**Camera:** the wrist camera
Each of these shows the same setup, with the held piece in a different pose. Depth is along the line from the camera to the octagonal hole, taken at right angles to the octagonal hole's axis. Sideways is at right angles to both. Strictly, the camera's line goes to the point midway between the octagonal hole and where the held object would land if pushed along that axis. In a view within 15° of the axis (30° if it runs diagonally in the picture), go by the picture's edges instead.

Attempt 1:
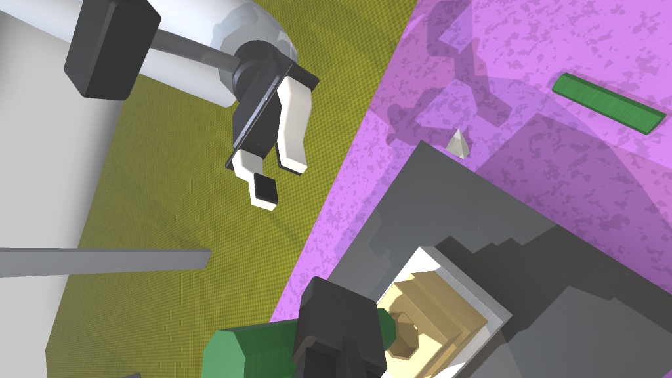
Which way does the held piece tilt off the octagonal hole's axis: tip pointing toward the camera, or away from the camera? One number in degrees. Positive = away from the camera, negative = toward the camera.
4
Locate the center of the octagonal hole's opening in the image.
(398, 334)
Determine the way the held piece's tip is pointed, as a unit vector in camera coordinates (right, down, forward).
[0.59, 0.22, 0.77]

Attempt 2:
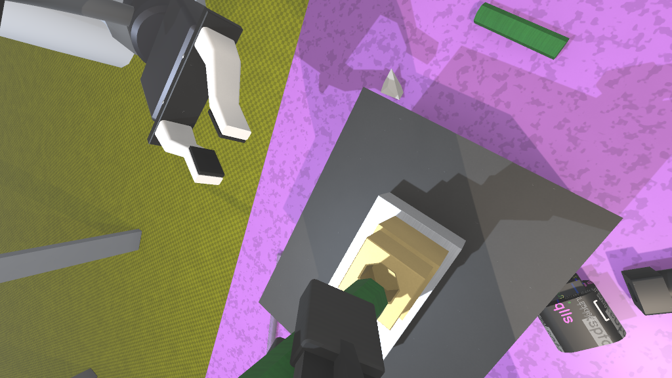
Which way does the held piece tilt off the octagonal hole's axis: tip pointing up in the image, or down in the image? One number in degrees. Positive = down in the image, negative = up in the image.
0
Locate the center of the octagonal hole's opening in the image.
(378, 283)
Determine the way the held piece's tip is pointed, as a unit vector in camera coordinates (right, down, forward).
[0.47, -0.08, 0.88]

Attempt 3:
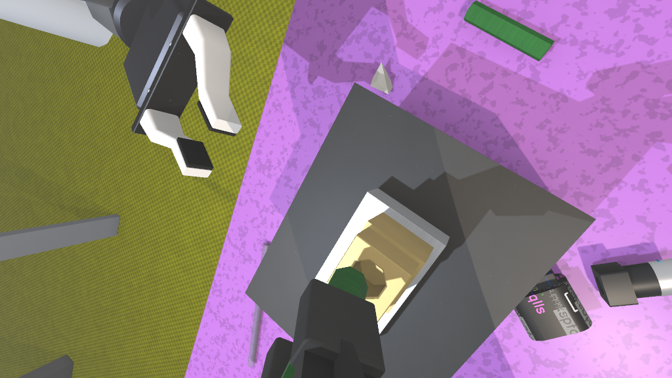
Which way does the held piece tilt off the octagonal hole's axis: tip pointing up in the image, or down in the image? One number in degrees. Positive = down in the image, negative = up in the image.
-6
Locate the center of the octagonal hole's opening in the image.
(366, 279)
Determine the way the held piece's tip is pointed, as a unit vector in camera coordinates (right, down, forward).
[0.22, -0.20, 0.95]

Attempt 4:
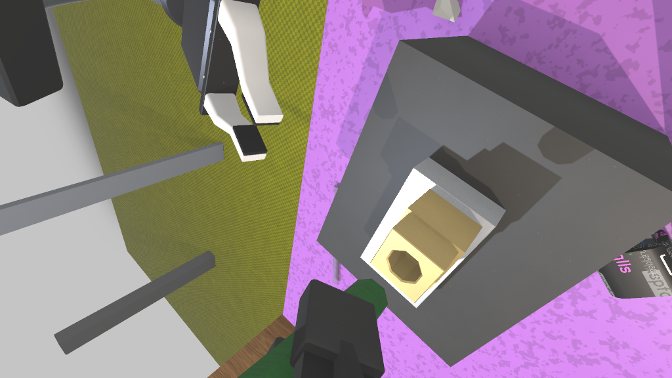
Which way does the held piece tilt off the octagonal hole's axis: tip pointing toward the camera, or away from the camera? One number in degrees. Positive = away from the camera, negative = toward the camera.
22
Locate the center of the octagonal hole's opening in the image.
(403, 266)
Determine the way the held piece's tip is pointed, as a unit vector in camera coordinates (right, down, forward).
[0.47, -0.07, 0.88]

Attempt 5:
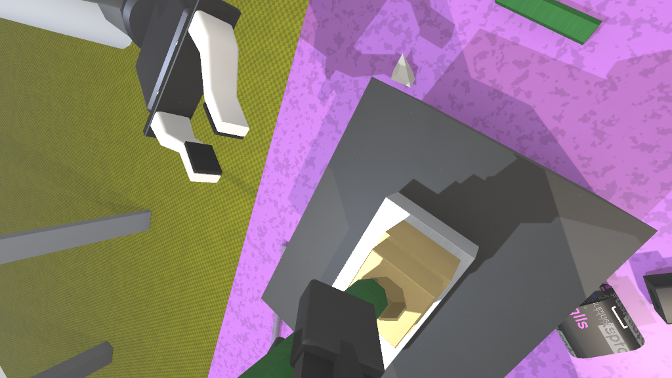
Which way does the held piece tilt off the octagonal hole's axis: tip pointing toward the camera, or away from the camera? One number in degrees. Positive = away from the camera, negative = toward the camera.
3
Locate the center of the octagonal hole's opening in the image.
(383, 298)
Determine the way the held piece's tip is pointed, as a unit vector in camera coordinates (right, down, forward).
[0.47, -0.07, 0.88]
